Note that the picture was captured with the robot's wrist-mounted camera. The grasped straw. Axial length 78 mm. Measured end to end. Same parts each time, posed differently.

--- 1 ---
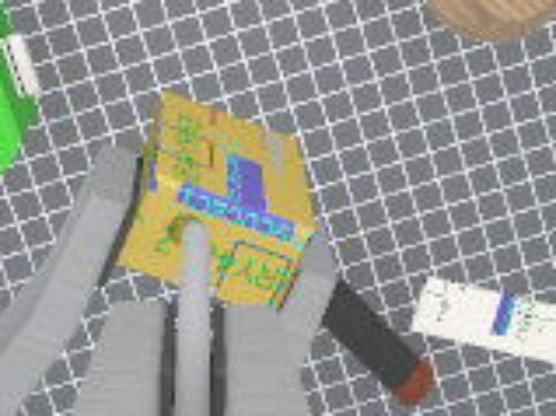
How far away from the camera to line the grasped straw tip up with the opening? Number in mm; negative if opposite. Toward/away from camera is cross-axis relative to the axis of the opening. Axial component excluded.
-0.1
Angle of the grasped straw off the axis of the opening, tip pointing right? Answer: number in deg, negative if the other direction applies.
0
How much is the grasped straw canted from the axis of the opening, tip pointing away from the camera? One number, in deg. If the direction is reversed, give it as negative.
4

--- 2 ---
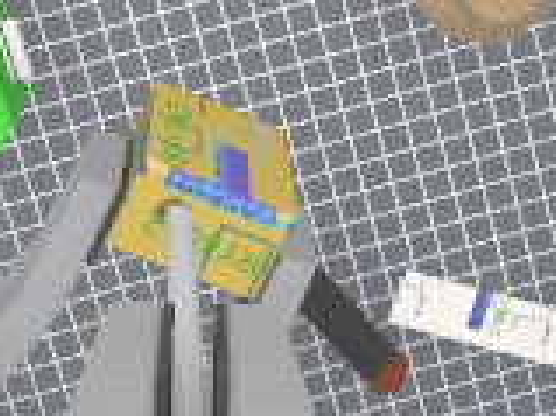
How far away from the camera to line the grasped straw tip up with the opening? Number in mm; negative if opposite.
3.9
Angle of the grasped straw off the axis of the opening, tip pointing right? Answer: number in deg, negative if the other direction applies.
-4
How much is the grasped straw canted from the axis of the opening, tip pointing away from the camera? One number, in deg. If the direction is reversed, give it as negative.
-1

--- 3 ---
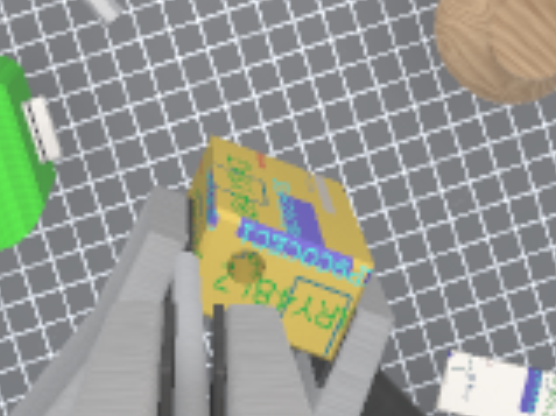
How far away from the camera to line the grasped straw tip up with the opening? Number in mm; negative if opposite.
1.4
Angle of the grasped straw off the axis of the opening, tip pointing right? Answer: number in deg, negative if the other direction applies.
-2
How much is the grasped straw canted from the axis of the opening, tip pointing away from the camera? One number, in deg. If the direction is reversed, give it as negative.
6
